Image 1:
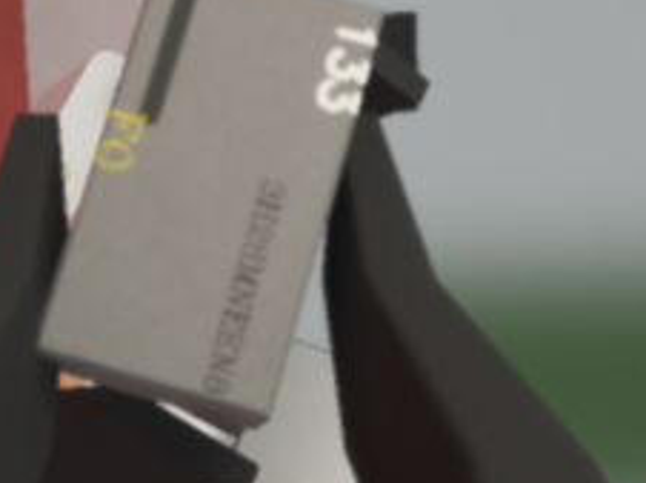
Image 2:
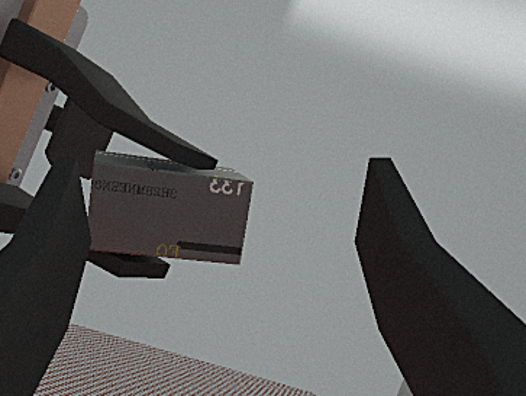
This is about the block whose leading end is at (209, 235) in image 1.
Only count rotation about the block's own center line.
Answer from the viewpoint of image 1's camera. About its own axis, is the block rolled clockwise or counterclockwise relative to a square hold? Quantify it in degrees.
16° clockwise
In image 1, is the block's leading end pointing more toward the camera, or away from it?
Away
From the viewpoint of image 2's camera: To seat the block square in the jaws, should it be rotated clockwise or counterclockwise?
Clockwise
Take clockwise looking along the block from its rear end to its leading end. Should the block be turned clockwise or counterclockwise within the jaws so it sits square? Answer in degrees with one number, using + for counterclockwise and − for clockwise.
16
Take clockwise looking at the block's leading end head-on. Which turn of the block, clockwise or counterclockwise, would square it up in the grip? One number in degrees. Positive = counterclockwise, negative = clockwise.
-16
